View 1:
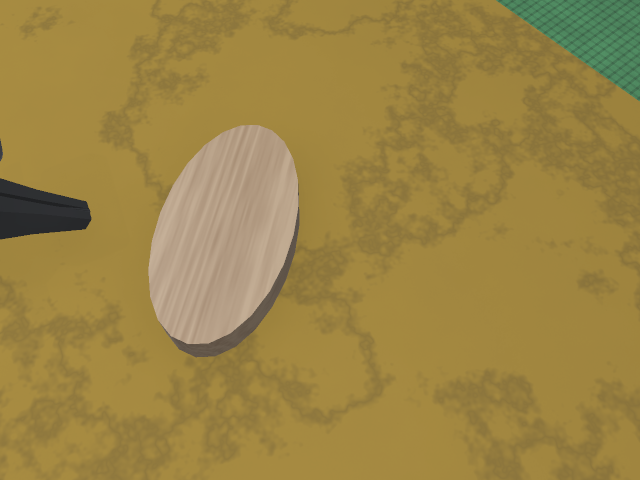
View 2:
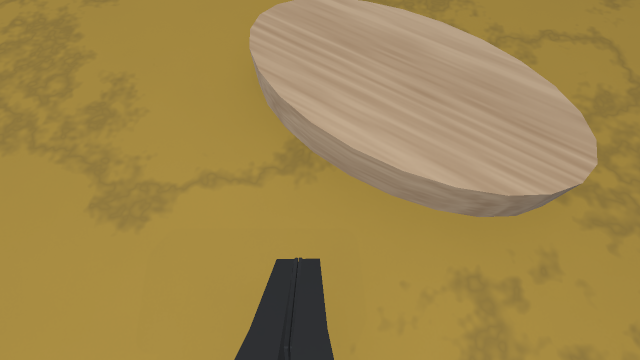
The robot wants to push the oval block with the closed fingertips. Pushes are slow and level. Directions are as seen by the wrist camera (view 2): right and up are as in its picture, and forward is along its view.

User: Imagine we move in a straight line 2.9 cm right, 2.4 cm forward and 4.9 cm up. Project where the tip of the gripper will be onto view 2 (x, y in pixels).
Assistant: [381, 118]

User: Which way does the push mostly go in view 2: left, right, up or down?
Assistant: up

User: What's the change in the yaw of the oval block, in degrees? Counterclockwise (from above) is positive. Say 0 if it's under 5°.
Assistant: 0

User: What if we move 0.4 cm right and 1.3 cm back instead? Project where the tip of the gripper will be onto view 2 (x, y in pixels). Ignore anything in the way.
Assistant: [312, 283]

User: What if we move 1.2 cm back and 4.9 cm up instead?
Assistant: [295, 93]
